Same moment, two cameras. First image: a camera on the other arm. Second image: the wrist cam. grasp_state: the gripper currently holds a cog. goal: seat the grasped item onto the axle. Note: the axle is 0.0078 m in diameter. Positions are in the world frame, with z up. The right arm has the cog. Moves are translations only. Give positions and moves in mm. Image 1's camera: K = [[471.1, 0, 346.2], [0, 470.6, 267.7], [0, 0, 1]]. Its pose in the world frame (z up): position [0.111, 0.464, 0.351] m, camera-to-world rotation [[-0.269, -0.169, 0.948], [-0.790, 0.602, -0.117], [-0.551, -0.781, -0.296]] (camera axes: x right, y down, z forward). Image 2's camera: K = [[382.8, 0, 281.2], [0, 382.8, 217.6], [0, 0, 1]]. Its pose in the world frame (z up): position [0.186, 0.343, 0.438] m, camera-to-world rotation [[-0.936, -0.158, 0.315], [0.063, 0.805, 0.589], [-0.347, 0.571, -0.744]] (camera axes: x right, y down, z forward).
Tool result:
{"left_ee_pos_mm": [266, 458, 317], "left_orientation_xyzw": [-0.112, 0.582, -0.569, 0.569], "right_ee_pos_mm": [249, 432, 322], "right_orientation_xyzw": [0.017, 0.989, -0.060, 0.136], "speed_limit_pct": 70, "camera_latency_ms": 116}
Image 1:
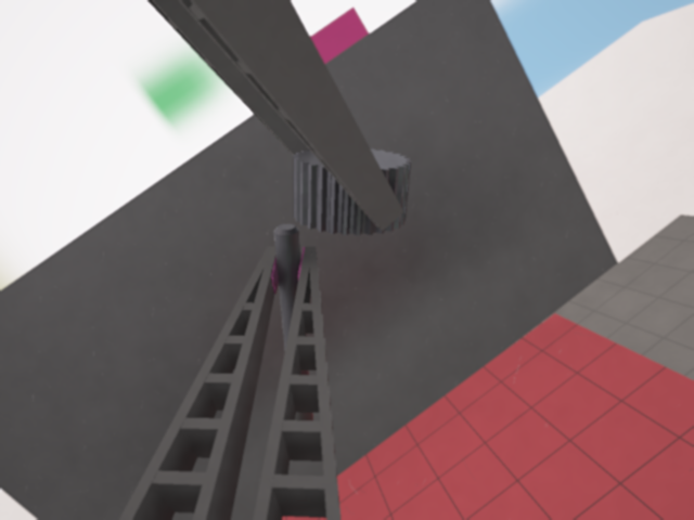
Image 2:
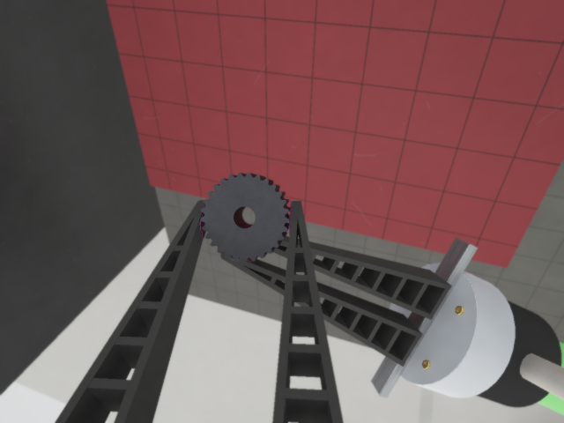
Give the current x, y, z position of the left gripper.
[266, 458, 317]
